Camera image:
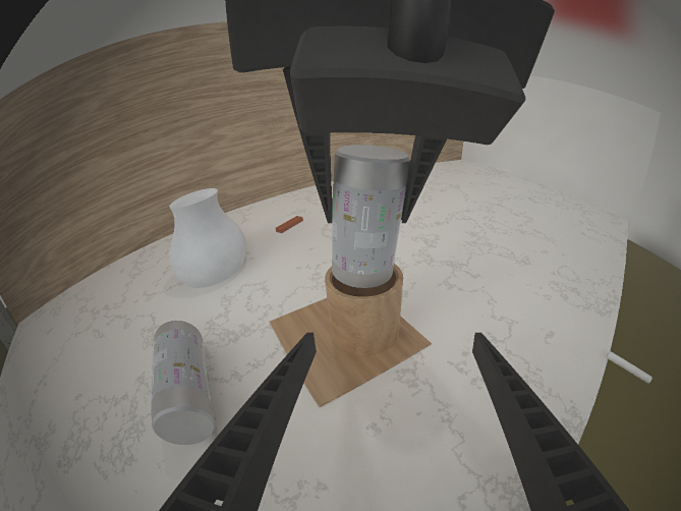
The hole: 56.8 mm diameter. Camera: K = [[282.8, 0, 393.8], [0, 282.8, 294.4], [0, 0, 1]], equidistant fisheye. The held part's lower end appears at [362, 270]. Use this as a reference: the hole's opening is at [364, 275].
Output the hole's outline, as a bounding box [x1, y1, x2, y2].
[331, 258, 396, 295]
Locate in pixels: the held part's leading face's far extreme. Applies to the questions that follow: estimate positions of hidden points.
[361, 255]
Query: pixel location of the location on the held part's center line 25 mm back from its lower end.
[364, 246]
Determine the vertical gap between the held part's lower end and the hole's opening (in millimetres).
2.3
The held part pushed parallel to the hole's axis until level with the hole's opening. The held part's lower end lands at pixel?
[362, 272]
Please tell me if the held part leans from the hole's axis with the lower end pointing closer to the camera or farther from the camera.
Farther
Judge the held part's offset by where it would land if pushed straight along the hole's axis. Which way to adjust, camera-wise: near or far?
Near.
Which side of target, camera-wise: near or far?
Far.
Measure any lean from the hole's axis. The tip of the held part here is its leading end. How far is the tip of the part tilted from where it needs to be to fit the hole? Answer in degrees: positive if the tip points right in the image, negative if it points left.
-4.6°
